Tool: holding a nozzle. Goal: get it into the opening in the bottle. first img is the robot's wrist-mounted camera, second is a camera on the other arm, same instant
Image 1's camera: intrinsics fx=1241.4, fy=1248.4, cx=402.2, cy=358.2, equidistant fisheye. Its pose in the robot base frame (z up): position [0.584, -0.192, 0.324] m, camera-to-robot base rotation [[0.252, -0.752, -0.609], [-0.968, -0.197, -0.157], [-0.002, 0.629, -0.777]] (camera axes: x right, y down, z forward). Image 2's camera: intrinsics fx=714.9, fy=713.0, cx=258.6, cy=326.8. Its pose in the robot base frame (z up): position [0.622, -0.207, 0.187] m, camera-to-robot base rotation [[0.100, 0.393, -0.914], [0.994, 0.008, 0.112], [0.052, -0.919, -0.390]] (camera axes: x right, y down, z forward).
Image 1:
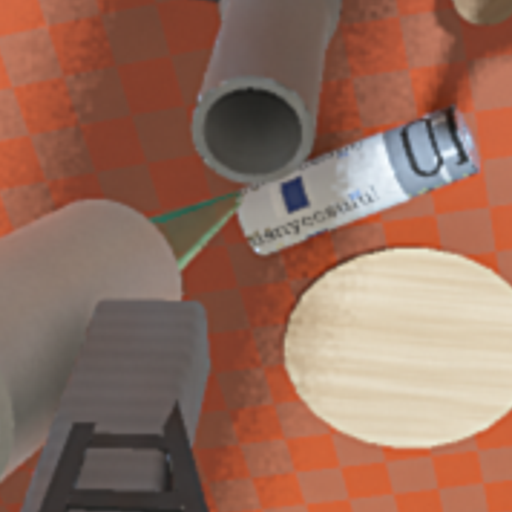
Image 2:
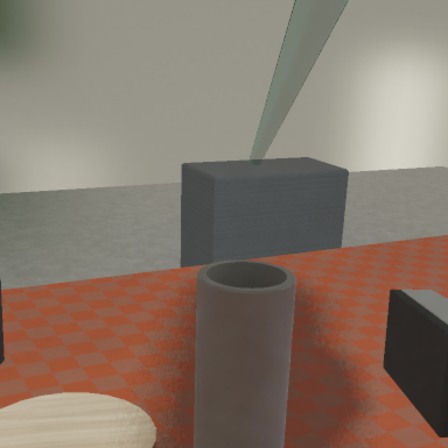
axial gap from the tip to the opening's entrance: 24 mm
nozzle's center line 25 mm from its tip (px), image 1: [174, 238]
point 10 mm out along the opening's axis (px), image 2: [249, 228]
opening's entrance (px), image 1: [252, 132]
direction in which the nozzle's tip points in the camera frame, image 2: [-0.36, 0.74, 0.57]
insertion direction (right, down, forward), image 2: [-0.05, 0.92, 0.39]

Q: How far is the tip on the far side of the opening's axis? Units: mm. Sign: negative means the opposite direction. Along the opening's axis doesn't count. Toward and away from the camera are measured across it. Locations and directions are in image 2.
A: -1

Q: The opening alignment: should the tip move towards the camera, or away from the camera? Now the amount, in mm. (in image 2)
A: 1 mm away
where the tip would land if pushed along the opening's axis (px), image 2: [249, 276]
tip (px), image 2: [254, 162]
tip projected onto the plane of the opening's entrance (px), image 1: [252, 125]

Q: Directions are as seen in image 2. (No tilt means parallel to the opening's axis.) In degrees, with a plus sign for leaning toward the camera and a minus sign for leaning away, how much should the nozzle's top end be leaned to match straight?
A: -14°
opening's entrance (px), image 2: [246, 274]
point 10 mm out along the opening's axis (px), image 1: [246, 161]

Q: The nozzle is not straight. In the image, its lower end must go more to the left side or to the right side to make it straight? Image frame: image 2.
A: right
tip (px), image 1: [236, 199]
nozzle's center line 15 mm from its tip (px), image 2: [283, 91]
